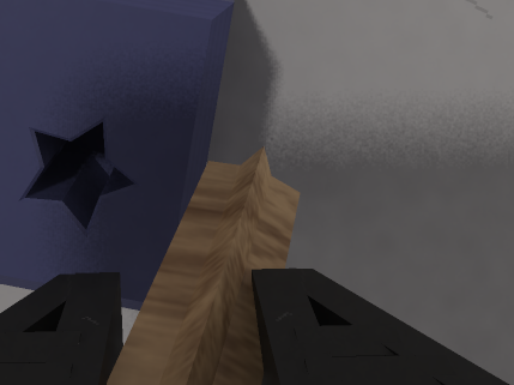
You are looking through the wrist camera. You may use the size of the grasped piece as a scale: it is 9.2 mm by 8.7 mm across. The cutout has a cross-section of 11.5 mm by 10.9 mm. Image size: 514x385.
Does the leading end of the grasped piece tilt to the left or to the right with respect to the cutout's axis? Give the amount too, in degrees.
right, 6 degrees
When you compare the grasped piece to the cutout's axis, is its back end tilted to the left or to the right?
left
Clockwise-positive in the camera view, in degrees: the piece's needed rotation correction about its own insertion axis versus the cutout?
11°
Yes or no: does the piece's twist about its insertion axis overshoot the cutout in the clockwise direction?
No
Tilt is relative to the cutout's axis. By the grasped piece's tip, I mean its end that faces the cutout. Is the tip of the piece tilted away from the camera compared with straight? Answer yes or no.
no
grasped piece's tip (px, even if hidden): (250, 187)
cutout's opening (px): (75, 174)
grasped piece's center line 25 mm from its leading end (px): (201, 337)
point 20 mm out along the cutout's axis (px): (29, 246)
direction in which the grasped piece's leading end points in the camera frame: [0.23, -0.26, 0.94]
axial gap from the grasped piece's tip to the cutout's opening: 2.6 mm
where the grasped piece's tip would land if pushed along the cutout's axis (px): (250, 179)
